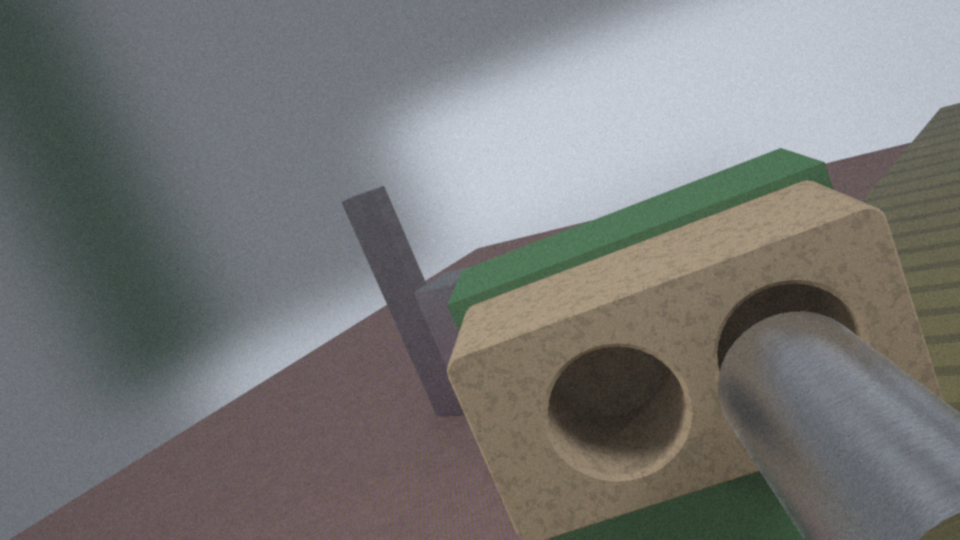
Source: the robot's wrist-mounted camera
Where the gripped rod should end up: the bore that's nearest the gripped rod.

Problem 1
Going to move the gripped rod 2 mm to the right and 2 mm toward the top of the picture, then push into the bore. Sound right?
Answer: No. Swing the gripped rod's rear end 3° to the left, pivoting on its leading end. Then make that move, and push it straight in.
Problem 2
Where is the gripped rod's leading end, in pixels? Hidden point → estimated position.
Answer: (793, 383)
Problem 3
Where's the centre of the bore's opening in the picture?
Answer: (791, 354)
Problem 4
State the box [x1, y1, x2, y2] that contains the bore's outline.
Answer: [718, 284, 864, 420]
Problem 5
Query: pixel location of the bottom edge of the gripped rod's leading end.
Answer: (786, 451)
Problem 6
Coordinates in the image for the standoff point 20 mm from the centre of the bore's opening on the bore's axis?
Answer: (821, 389)
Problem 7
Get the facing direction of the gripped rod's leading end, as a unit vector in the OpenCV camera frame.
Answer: [0.02, -0.24, 0.97]
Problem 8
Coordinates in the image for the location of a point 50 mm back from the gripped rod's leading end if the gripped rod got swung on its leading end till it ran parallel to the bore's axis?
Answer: (894, 511)
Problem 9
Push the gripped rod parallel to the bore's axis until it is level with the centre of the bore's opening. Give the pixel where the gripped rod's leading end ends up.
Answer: (778, 364)
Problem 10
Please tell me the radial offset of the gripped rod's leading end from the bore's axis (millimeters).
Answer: 3 mm
